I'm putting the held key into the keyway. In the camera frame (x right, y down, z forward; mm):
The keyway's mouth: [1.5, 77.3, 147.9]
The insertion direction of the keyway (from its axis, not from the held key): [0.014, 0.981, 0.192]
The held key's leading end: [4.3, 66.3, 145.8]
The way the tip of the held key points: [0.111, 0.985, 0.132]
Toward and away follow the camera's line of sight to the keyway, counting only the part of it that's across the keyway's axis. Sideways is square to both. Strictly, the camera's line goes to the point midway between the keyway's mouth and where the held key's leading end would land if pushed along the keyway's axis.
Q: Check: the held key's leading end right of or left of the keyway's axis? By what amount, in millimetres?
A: Right, 2.9 mm
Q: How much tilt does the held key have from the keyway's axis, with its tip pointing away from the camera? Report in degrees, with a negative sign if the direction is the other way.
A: -3
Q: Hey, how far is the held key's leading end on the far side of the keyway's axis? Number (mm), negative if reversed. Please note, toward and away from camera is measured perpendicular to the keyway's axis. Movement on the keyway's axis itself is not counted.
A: 0.1
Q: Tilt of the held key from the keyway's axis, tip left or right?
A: Right
